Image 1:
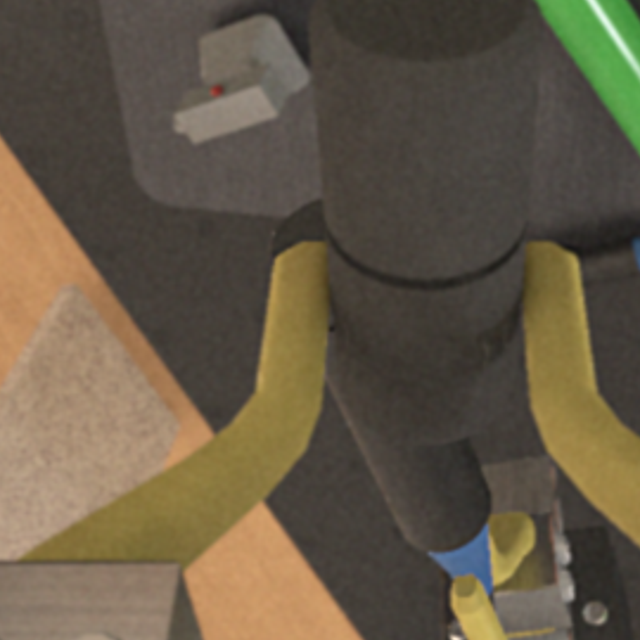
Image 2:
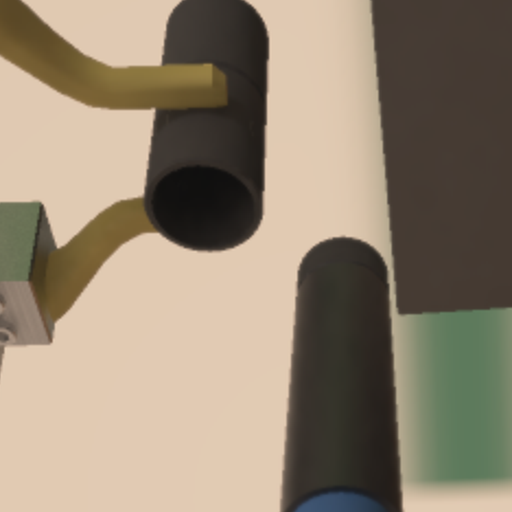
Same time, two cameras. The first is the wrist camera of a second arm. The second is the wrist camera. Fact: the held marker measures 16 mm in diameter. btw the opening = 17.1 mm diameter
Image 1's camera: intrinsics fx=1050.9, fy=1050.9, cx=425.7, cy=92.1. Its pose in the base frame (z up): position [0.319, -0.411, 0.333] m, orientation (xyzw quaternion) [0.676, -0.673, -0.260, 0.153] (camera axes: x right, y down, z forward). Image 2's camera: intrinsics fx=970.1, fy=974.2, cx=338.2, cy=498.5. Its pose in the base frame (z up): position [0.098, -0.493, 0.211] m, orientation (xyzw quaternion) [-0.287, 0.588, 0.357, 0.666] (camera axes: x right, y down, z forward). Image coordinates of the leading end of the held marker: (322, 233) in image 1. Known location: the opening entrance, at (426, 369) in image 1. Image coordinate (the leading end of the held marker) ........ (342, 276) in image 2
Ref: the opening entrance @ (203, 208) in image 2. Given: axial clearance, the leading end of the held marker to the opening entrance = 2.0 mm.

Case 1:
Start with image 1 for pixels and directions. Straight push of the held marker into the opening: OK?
No. Tilt the held marker's back end 15° to the left and 3° further from the camera, pivoting on its leading end. Shift the held marker 11.7 mm to the right and 24.1 mm nearer to the camera. Then slide it straight in.
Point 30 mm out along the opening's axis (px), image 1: (426, 514)
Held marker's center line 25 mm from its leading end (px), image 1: (376, 354)
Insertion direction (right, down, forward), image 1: [0.00, -0.79, -0.62]
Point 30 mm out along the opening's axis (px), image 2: (192, 345)
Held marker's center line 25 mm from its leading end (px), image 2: (342, 355)
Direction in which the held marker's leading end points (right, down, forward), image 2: [0.01, -0.67, 0.74]
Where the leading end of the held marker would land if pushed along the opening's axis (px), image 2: (342, 268)
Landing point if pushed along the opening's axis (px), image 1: (321, 222)
